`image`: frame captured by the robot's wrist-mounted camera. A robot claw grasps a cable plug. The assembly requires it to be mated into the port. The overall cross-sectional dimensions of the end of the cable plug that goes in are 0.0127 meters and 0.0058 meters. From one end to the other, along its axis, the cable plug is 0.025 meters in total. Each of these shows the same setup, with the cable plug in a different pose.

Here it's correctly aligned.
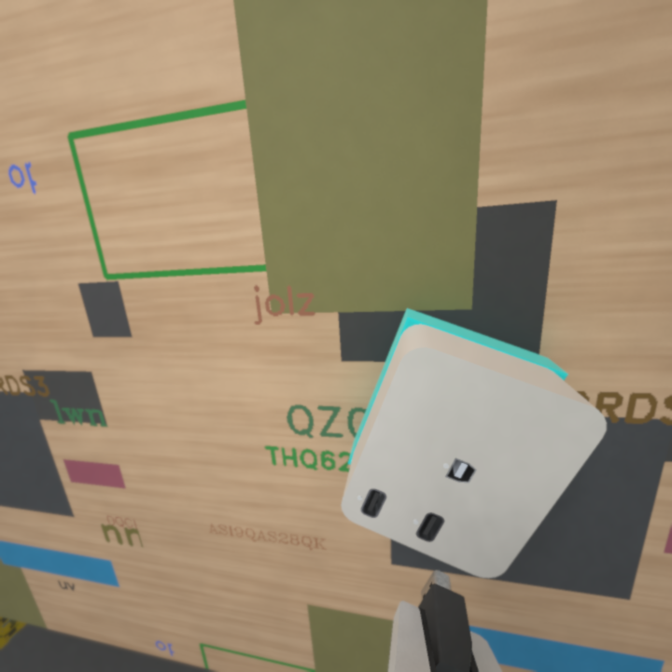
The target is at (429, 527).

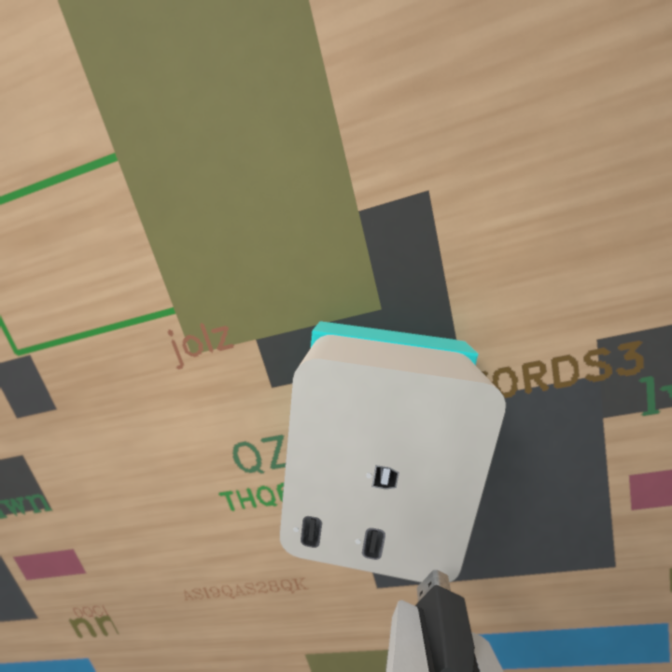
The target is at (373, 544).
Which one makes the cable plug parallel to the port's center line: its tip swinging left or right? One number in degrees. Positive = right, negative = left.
-3

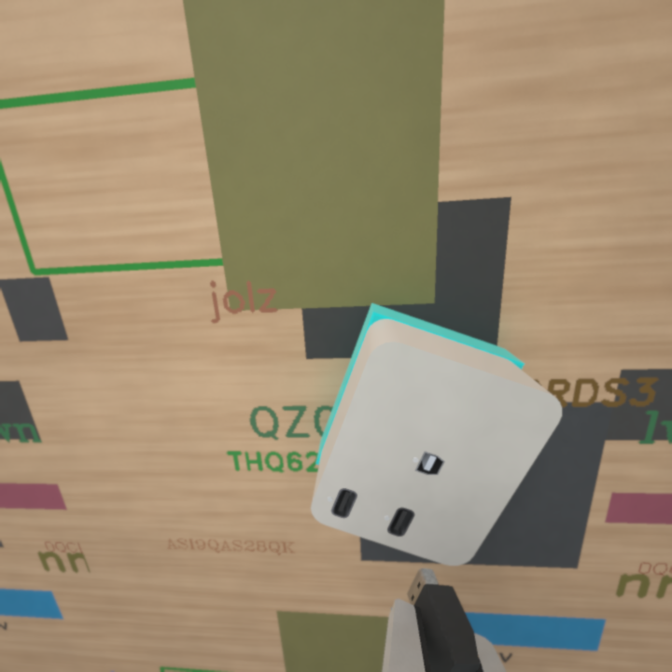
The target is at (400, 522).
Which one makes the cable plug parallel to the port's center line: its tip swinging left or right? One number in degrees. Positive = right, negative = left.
+12
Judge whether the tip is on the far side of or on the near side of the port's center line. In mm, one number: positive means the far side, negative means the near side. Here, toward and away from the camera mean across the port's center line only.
+2.2

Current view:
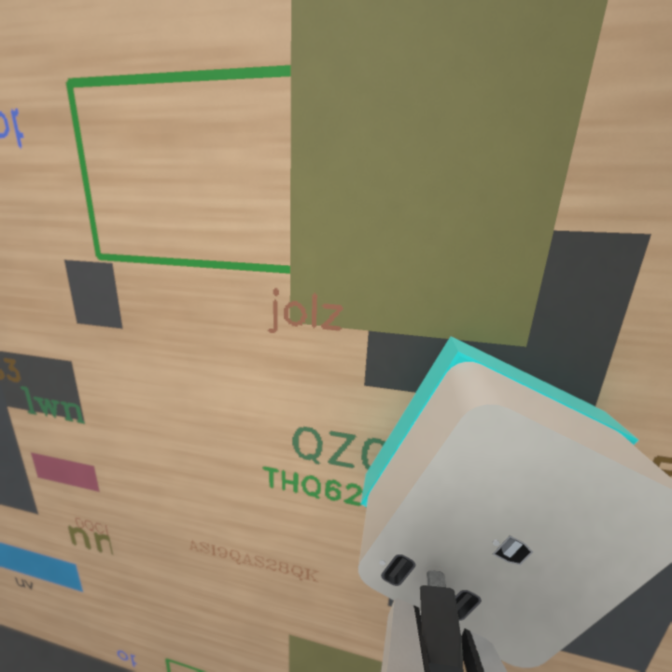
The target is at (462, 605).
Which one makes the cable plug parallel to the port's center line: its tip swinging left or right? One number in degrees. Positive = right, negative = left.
0
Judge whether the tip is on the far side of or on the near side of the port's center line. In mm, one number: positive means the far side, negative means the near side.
-9.9

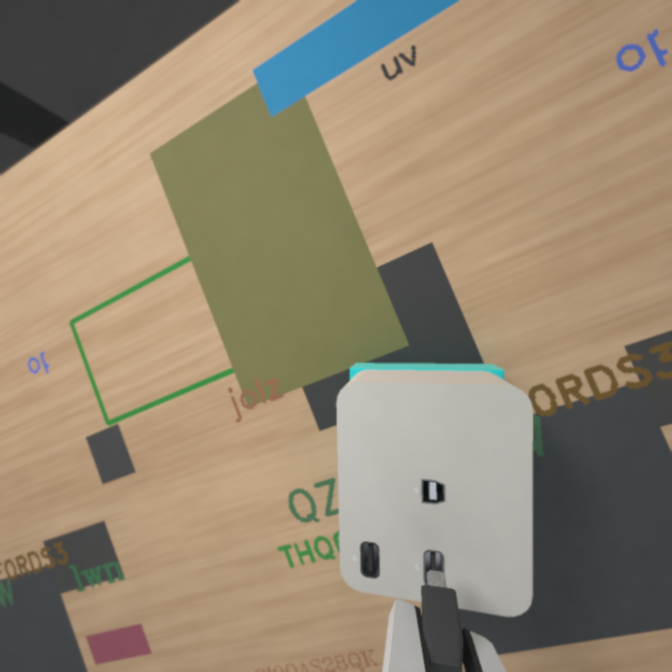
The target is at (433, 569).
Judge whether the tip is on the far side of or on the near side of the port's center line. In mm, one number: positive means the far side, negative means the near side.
-4.9

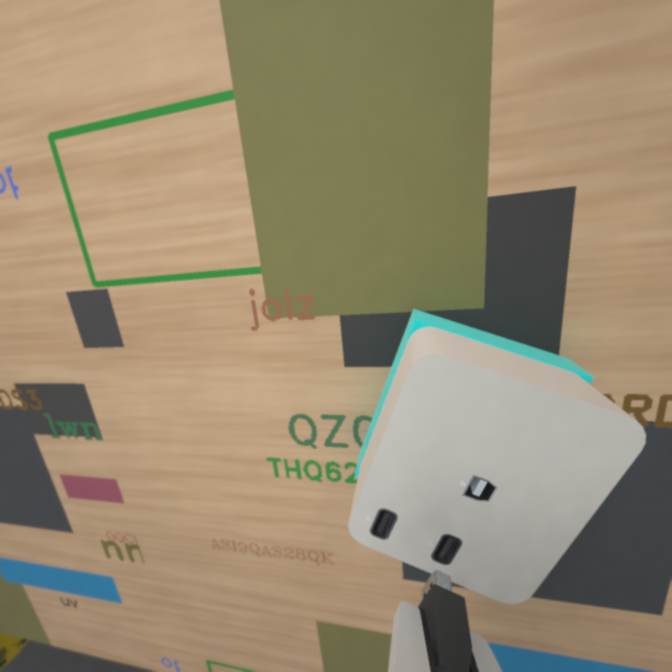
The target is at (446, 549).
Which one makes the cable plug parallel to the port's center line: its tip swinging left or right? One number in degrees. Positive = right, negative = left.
-1
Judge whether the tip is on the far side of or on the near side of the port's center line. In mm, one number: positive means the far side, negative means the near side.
+0.5

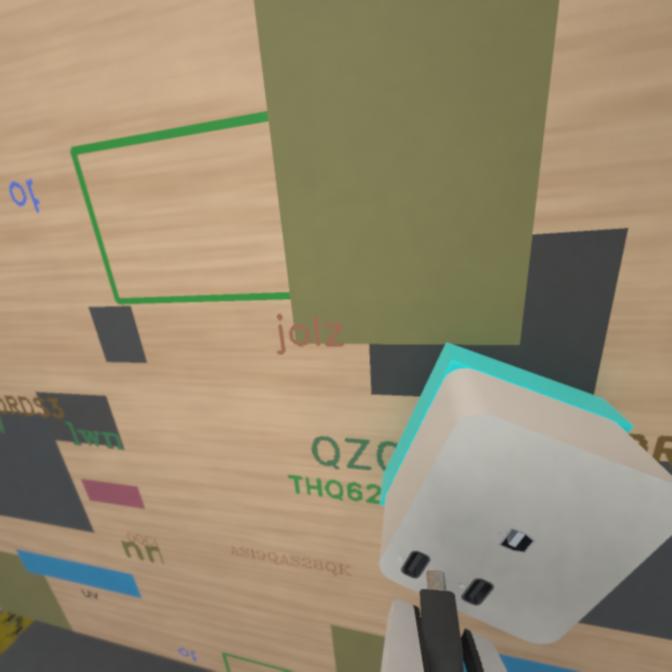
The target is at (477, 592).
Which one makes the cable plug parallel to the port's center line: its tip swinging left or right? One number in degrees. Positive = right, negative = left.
+1
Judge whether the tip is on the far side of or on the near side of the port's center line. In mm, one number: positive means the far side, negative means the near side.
-20.0

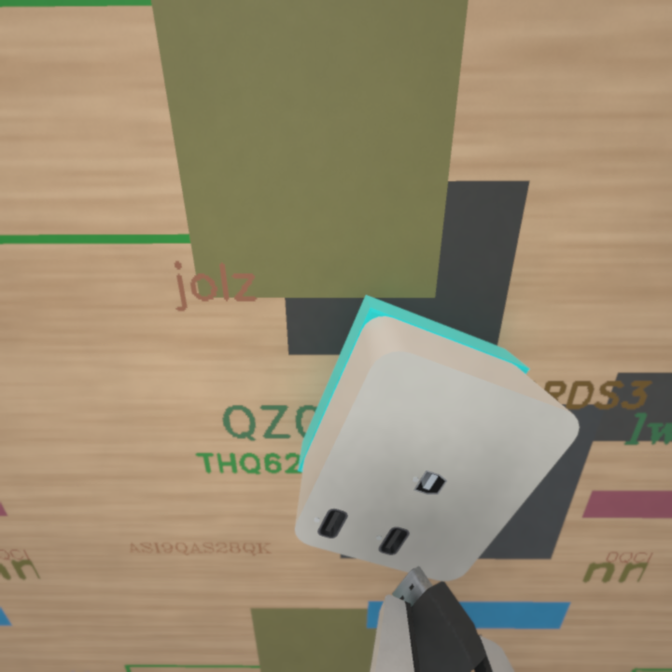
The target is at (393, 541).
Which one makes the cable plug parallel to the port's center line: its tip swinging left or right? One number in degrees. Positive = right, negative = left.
+27
